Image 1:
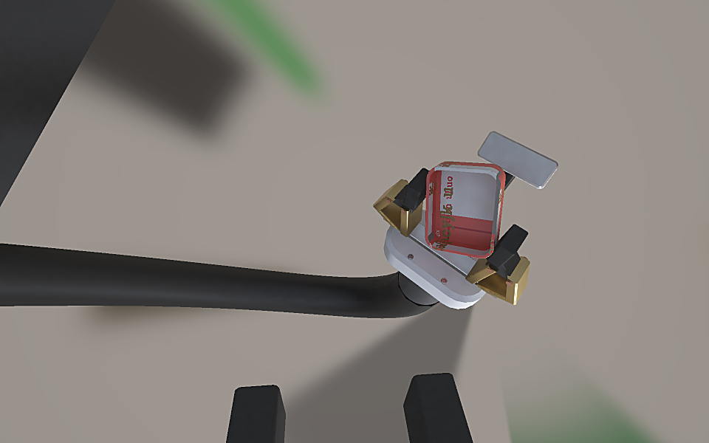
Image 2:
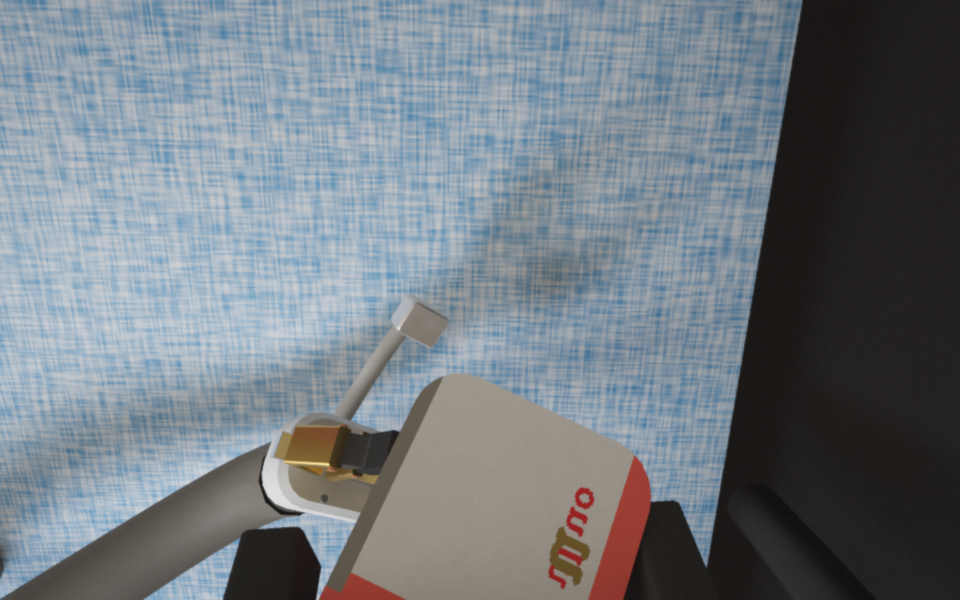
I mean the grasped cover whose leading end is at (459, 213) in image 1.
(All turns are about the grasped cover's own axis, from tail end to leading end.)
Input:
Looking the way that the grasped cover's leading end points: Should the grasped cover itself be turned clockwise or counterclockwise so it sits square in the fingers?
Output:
counterclockwise
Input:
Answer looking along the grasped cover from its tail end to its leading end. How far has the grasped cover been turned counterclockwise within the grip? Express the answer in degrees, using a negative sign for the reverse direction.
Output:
-27
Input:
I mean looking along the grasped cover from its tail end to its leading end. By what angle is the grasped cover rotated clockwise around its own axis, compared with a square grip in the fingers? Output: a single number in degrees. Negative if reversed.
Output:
27
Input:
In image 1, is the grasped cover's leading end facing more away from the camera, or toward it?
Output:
toward
